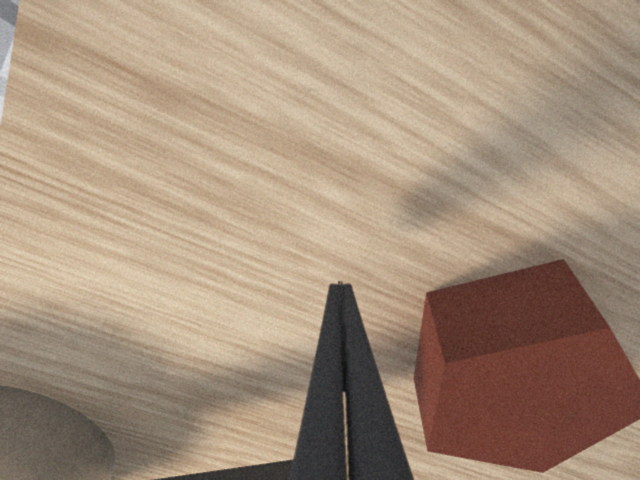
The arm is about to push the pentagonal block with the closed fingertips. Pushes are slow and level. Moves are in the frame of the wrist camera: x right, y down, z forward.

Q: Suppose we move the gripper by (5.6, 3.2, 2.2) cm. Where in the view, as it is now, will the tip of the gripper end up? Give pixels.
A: (481, 371)

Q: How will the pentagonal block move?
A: It slides along with almost no turn.

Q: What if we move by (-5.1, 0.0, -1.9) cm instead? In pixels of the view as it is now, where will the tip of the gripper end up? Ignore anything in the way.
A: (173, 303)
